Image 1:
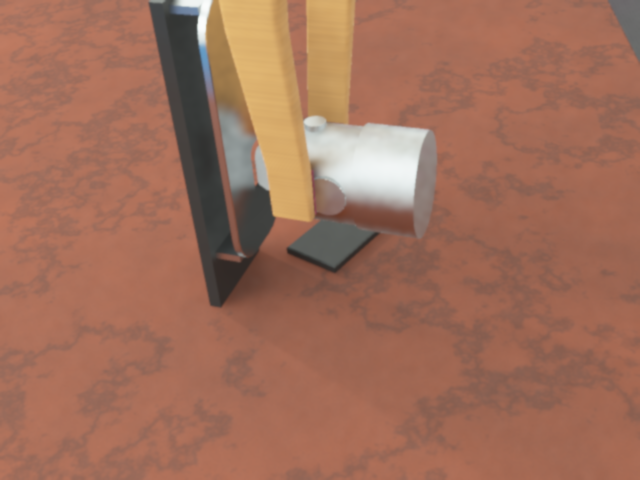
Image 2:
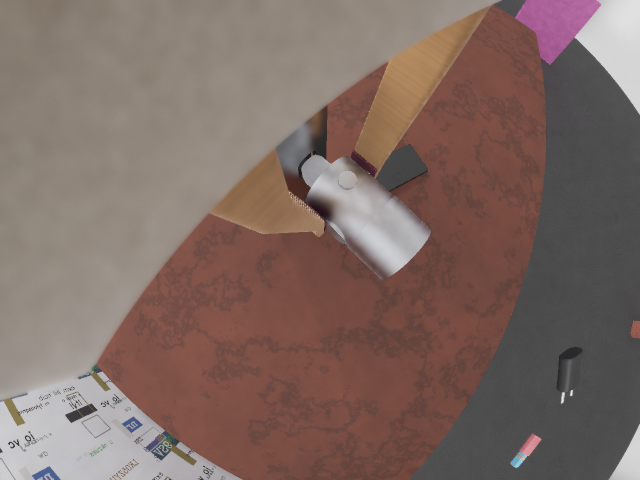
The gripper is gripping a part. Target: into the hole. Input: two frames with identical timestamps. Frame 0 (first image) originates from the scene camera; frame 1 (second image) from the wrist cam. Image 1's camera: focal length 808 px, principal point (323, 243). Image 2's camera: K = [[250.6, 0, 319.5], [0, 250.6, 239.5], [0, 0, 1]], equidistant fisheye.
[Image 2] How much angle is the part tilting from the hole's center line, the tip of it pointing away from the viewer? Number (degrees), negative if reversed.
0

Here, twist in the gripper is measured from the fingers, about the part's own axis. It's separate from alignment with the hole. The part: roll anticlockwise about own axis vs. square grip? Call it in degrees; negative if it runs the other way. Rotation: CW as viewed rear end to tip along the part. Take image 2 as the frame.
-1
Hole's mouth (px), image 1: (259, 163)
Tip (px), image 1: (262, 163)
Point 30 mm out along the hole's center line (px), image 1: (327, 171)
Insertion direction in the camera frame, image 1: [-0.94, -0.15, 0.31]
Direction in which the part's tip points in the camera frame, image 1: [-0.93, -0.15, 0.32]
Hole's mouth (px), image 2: (307, 165)
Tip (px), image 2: (309, 166)
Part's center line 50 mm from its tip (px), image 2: (377, 228)
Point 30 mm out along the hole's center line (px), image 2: (348, 200)
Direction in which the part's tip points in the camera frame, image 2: [-0.71, -0.69, 0.13]
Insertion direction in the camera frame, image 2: [-0.73, -0.68, 0.12]
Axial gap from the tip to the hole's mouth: 1.1 mm
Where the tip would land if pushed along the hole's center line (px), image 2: (307, 165)
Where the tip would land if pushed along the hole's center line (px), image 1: (259, 163)
